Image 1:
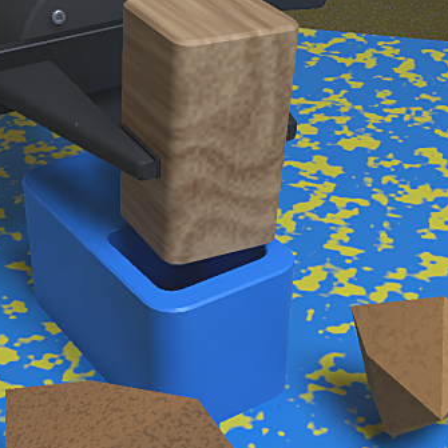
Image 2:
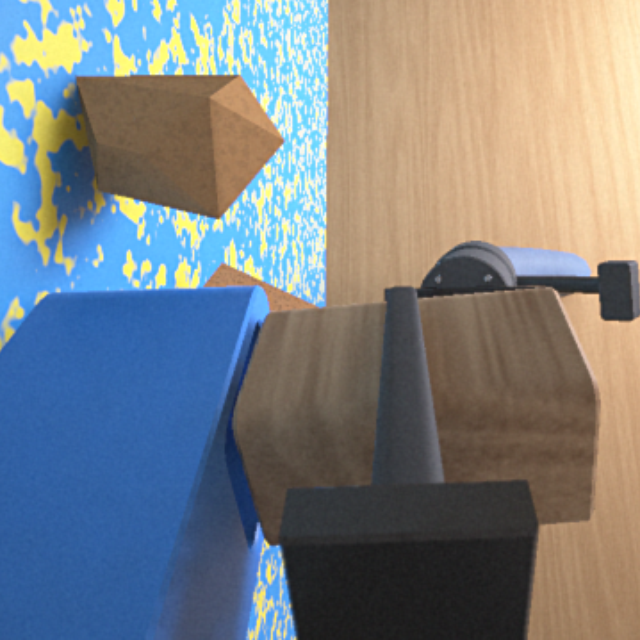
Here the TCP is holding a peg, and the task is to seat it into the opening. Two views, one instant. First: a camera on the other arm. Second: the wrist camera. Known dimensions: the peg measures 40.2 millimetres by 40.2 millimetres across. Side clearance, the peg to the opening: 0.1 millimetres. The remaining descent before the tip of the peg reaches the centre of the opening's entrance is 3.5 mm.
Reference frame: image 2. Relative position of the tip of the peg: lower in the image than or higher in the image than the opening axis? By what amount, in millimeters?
Higher, 1.8 mm
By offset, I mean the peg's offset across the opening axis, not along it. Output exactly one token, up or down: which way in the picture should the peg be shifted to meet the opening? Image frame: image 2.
down
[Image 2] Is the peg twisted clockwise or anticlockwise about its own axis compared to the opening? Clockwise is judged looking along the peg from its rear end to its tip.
Clockwise
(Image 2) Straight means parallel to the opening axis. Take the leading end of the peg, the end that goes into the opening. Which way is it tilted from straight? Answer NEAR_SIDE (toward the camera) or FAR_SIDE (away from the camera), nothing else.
FAR_SIDE
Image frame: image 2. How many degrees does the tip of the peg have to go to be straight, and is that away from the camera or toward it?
3°, toward the camera
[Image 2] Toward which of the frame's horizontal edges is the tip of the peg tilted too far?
Toward the bottom edge
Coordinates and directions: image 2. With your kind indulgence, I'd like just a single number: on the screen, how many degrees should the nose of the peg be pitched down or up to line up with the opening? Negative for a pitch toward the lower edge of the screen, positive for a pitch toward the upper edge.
+3°
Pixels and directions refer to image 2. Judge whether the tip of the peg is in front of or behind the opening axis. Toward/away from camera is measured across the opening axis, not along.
In front
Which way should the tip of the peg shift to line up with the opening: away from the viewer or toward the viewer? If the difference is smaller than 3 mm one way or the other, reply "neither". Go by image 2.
Away
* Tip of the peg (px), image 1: (195, 226)
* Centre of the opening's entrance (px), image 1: (185, 243)
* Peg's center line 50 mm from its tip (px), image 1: (205, 83)
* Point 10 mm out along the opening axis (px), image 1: (185, 217)
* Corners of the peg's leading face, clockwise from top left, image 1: (119, 211), (217, 189), (275, 242), (171, 267)
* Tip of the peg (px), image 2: (266, 422)
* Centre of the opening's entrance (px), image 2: (256, 430)
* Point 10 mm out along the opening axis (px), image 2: (297, 429)
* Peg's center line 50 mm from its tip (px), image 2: (477, 404)
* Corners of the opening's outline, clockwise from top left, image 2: (259, 312), (280, 420), (253, 560), (222, 445)
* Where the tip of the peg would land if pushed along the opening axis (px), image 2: (251, 422)
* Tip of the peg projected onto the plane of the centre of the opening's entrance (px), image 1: (195, 235)
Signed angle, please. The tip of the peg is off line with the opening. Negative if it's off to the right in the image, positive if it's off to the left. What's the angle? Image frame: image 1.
3°
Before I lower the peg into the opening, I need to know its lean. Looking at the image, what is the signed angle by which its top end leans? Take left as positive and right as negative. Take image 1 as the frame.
-3°
